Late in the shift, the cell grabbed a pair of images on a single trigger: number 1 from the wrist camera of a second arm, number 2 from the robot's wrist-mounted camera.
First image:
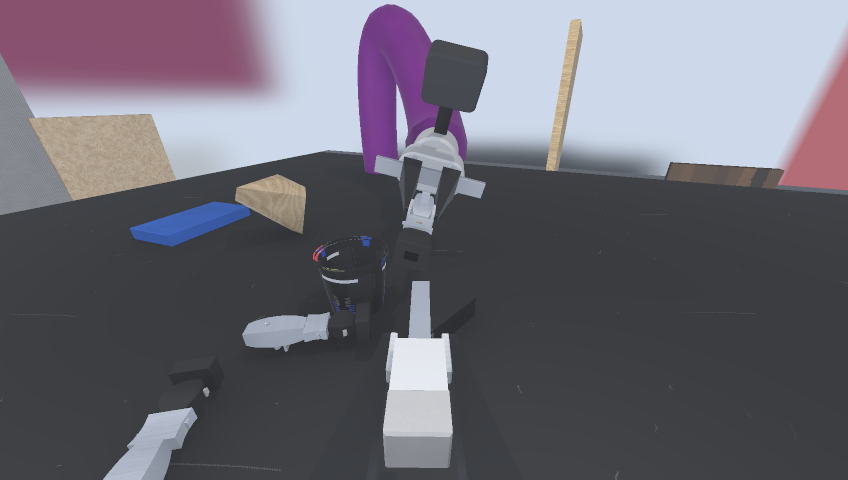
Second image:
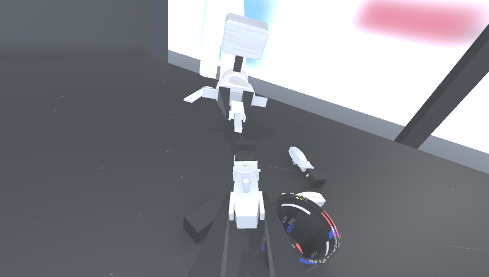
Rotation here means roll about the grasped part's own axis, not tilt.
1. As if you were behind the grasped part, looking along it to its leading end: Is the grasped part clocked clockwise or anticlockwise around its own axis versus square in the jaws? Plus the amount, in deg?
0.3 degrees anticlockwise
